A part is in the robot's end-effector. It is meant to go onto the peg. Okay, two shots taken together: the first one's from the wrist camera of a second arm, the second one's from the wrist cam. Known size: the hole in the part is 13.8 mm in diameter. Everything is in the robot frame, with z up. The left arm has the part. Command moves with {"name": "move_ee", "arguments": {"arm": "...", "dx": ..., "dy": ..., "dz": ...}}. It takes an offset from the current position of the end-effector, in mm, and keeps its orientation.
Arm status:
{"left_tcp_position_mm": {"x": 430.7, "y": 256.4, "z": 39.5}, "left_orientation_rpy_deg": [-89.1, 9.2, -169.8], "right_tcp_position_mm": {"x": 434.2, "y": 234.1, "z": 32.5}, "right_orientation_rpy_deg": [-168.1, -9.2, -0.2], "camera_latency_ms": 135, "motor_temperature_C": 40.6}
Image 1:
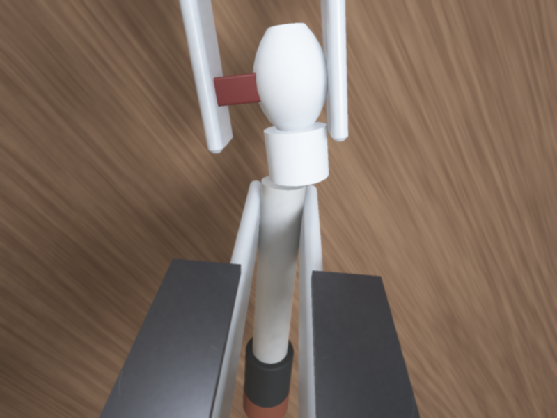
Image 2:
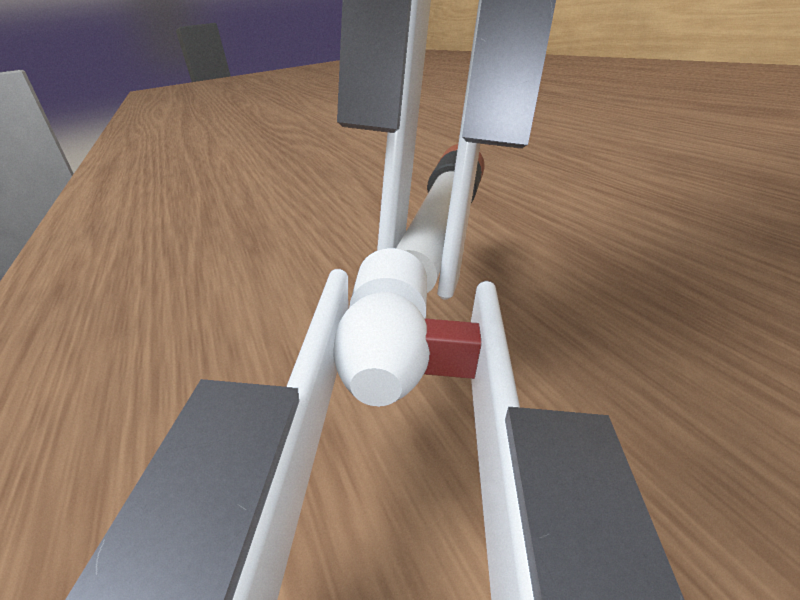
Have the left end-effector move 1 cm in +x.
{"name": "move_ee", "arguments": {"arm": "left", "dx": 10.0, "dy": 0.0, "dz": 0.0}}
